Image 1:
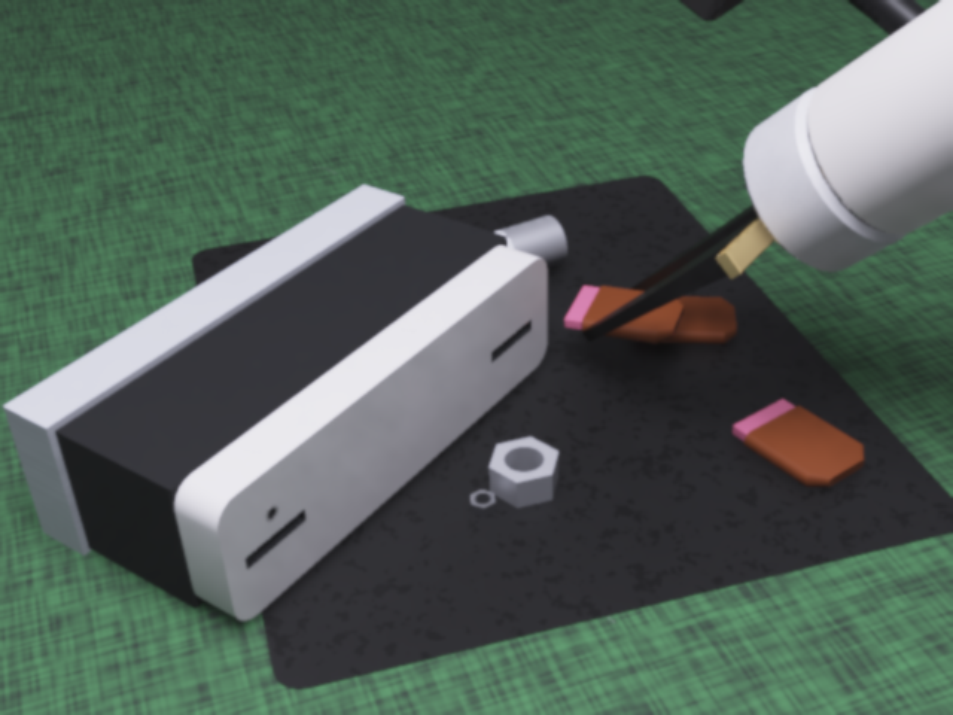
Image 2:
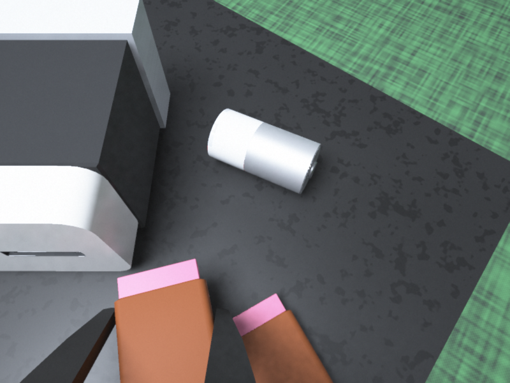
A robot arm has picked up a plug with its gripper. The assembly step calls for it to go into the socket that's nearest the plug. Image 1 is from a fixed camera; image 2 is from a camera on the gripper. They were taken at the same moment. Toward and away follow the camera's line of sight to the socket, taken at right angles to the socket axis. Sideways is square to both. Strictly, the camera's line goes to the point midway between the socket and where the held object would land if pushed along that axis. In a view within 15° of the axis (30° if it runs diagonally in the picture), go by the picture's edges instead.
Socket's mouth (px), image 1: (511, 340)
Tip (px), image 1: (574, 306)
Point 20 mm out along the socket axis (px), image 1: (550, 354)
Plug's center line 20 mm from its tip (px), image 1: (616, 312)
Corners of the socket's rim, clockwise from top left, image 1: (491, 352), (530, 319), (531, 329), (491, 362)
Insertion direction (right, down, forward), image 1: [-0.81, -0.31, 0.49]
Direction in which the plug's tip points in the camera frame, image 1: [-0.93, -0.16, 0.32]
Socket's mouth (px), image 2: (43, 253)
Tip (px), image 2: (158, 269)
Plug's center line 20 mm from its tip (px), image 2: (165, 321)
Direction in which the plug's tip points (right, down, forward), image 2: [-0.25, -0.85, 0.46]
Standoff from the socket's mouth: 5 mm
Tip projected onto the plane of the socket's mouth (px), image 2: (159, 257)
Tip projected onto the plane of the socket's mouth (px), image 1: (565, 303)
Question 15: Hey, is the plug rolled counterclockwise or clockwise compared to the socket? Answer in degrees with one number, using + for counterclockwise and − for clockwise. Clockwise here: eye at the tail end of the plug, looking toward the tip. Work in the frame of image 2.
0
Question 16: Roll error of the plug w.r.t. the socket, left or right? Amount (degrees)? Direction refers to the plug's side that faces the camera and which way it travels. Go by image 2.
0 degrees
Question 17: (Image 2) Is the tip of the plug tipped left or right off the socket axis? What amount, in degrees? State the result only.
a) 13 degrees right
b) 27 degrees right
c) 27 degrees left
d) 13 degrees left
d
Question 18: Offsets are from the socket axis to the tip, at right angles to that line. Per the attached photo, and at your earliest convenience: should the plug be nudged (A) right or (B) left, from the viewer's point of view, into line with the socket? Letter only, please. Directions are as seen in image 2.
B
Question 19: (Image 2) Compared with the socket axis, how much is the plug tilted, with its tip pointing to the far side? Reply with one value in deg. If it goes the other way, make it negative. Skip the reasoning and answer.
7
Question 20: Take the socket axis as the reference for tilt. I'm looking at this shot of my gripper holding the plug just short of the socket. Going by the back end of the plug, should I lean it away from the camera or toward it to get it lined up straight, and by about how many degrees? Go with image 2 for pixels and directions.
Away from the camera, 7°
